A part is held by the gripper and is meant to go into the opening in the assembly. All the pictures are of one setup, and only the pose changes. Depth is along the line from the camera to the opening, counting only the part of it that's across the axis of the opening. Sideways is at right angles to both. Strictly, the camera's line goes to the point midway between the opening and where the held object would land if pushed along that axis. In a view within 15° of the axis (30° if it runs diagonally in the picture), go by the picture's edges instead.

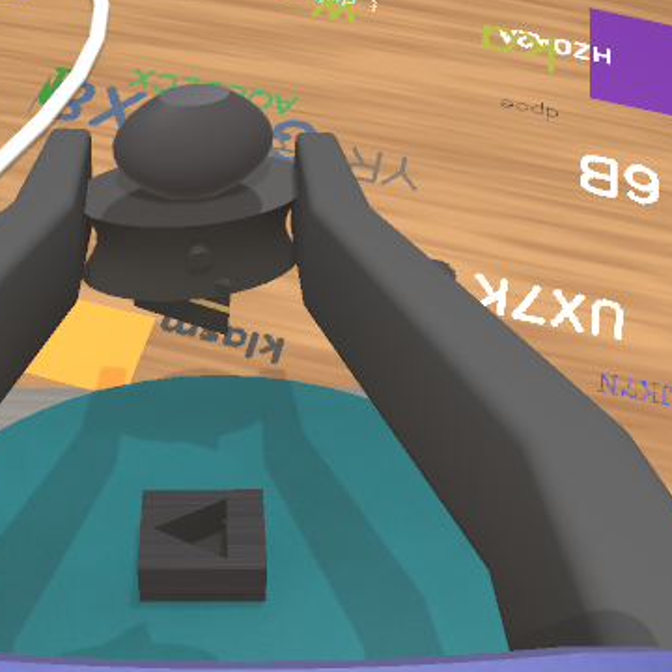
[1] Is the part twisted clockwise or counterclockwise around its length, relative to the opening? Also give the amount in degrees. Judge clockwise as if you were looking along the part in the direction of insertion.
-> Counterclockwise, 9.4°
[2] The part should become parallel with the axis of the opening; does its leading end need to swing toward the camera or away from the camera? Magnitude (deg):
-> Toward, 17.3°
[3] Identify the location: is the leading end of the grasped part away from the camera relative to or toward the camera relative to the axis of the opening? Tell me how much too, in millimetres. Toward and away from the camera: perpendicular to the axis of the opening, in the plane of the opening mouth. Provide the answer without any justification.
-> Toward, 10.0 mm
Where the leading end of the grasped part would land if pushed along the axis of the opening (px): (195, 564)
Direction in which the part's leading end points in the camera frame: [-0.01, 0.71, 0.71]

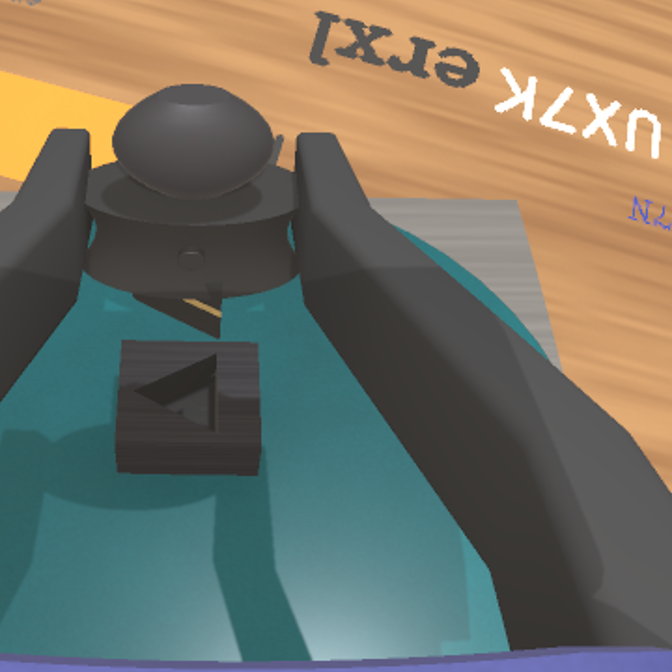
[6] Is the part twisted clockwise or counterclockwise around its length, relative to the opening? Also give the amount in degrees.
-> 0.0°
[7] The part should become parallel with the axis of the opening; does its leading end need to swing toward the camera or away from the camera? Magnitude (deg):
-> 0.0°
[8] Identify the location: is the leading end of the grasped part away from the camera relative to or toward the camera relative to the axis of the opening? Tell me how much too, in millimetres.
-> 0.0 mm
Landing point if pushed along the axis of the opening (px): (189, 391)
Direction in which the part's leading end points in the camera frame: [-0.01, 0.71, 0.71]

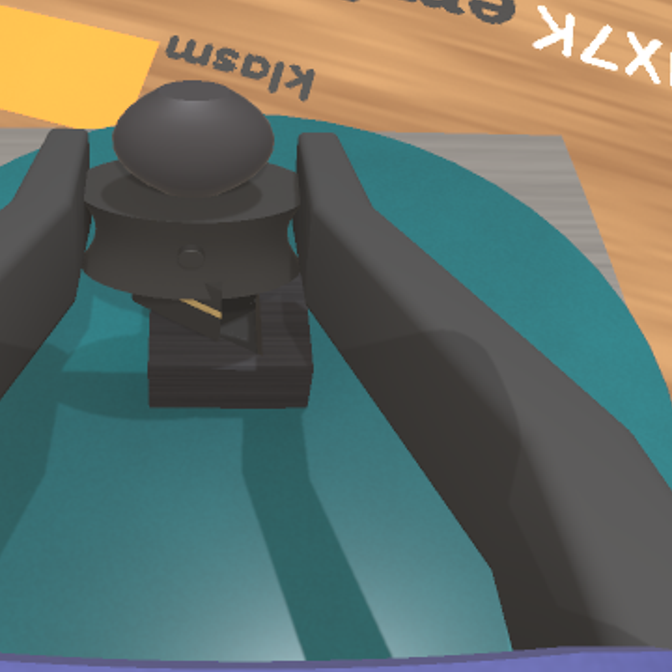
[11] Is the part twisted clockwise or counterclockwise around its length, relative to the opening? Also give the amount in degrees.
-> Clockwise, 0.6°
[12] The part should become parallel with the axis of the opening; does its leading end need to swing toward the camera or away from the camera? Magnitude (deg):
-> Toward, 0.4°
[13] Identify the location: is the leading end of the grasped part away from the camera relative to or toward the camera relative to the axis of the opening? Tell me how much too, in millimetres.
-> Away, 0.1 mm
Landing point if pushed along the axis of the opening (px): (189, 311)
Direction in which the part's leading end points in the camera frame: [-0.01, 0.73, 0.69]

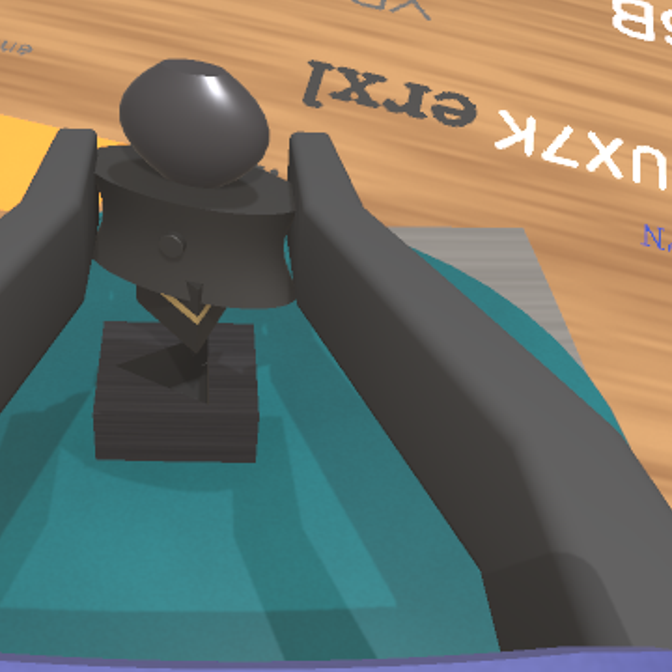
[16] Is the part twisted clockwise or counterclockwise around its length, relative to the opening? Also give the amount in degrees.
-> Clockwise, 22.7°
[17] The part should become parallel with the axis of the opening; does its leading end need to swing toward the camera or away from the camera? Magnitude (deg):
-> 0.0°
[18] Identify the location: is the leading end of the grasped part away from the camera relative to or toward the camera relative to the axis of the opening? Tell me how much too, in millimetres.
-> Away, 0.1 mm
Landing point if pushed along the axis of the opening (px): (188, 366)
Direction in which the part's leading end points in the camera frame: [-0.01, 0.85, 0.53]

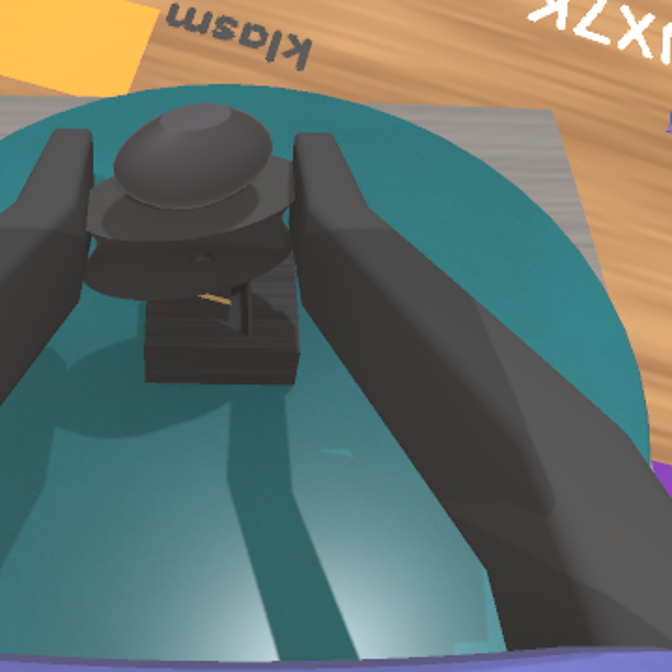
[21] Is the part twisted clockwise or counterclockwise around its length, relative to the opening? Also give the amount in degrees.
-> Counterclockwise, 14.3°
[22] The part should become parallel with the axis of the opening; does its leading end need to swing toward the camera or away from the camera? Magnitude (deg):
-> Toward, 5.8°
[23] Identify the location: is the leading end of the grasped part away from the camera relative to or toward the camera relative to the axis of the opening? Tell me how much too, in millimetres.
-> Toward, 3.2 mm
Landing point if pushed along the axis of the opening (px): (187, 309)
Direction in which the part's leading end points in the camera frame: [-0.02, 0.59, 0.81]

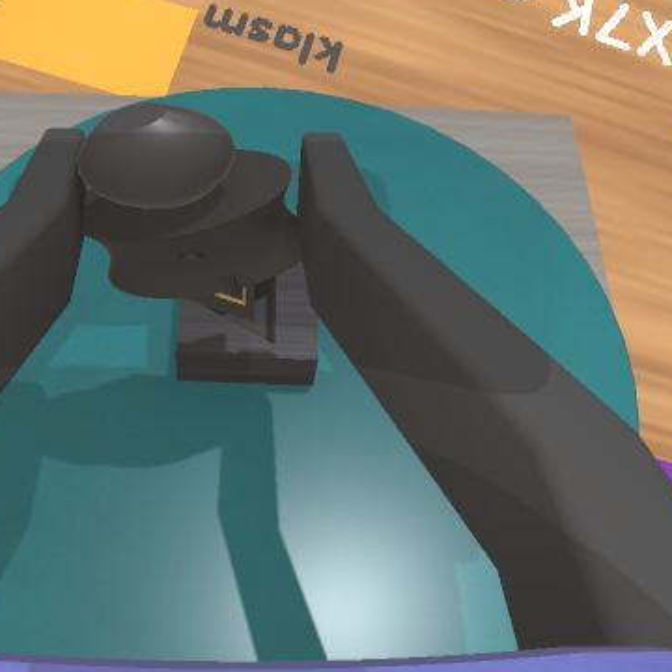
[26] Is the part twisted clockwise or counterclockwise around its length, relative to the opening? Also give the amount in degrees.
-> Counterclockwise, 2.3°
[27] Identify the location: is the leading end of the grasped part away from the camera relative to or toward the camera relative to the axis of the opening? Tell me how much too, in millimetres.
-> Toward, 10.5 mm
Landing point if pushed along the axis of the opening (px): (224, 351)
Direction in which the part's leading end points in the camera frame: [0.32, 0.58, 0.75]

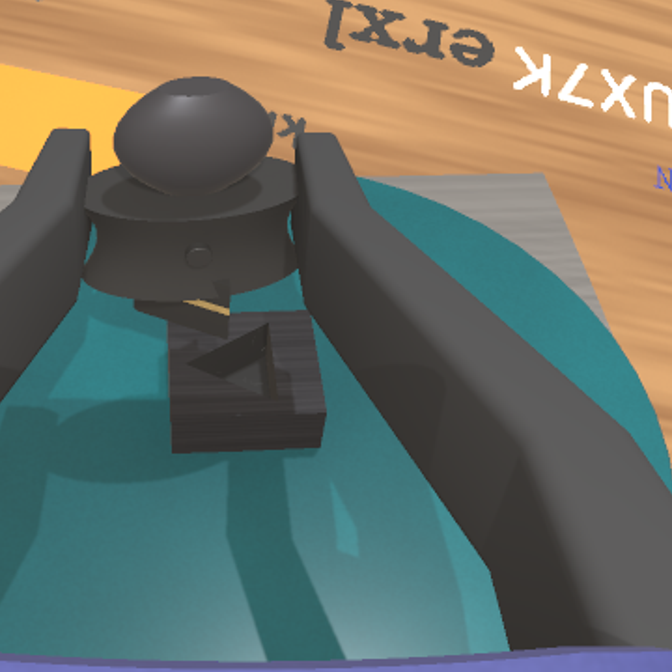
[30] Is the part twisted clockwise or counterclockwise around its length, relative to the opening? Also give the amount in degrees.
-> Counterclockwise, 4.5°
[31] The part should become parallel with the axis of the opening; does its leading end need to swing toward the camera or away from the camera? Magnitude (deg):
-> 0.0°
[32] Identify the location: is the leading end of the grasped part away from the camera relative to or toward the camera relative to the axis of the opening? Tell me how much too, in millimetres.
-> Toward, 1.2 mm
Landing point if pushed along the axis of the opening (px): (191, 365)
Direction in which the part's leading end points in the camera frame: [0.00, 0.75, 0.66]

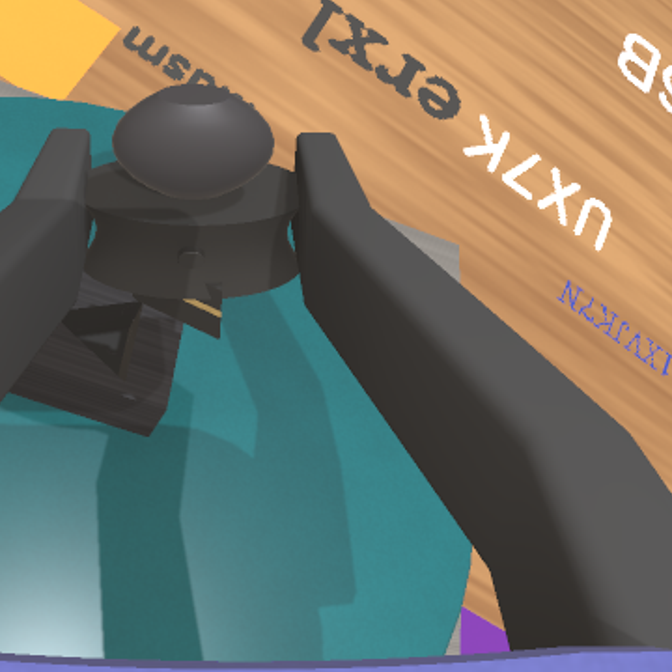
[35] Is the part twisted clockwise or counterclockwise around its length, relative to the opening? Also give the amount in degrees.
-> Counterclockwise, 7.7°
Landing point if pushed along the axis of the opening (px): (164, 345)
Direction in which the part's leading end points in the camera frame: [-0.01, 0.71, 0.71]
